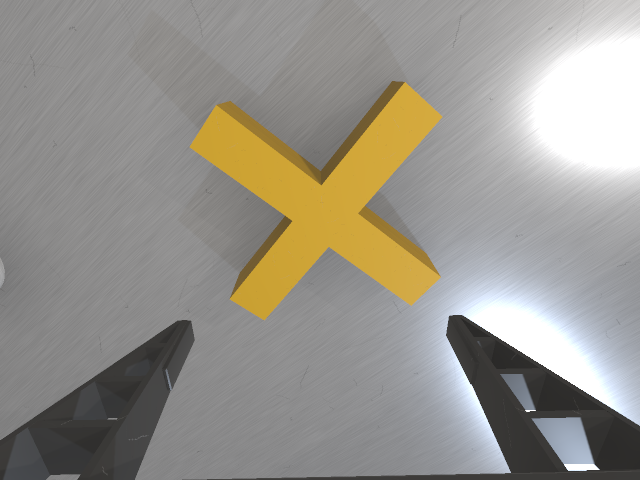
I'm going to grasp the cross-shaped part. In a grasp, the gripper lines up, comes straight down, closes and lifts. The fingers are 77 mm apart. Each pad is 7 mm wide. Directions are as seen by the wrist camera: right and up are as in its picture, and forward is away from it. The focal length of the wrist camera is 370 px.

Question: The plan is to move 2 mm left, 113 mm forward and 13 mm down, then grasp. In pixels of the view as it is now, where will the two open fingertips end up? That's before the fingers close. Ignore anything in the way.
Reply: (253, 306) and (380, 303)

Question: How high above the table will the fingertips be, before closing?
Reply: 11 mm

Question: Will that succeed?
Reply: No
